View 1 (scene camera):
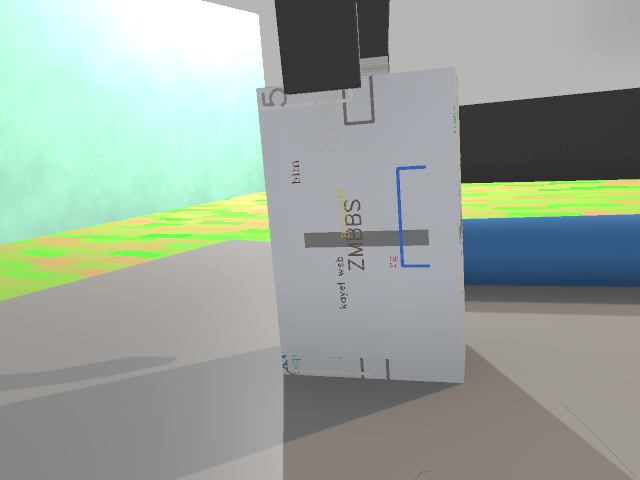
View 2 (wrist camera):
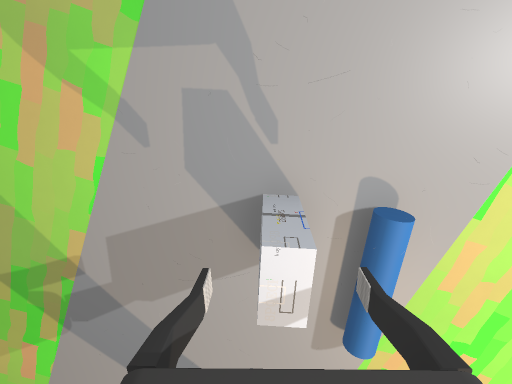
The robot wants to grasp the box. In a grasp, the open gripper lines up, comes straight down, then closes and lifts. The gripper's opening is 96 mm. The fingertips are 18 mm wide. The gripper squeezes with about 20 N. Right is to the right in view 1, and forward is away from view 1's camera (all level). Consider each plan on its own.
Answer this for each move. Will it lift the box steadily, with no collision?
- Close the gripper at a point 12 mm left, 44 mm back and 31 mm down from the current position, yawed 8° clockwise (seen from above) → No.
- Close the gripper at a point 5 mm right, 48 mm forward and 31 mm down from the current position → No.
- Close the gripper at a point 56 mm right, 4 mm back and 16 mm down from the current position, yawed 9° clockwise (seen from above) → No.
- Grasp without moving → Yes.
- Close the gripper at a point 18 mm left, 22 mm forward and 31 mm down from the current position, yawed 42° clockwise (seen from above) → No.
